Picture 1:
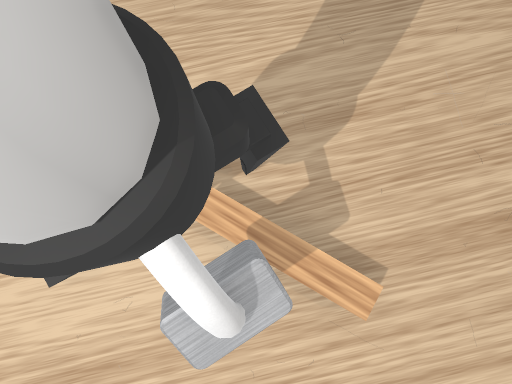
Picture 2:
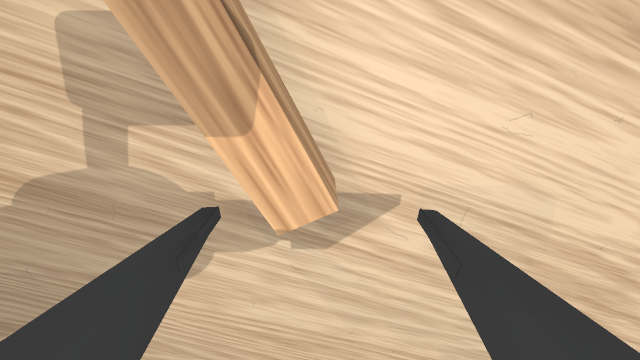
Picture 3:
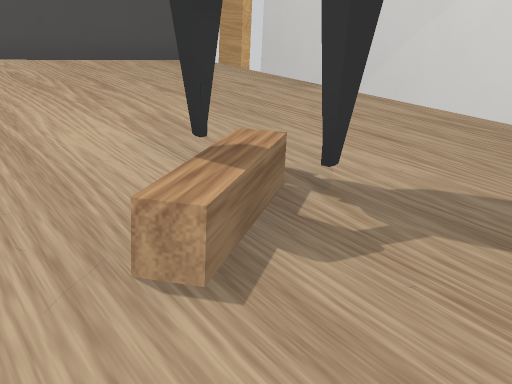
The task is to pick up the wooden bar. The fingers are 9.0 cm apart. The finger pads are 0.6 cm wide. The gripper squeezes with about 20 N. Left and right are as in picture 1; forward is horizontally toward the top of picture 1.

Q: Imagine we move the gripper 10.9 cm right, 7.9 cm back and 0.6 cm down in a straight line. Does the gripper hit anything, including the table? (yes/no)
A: no
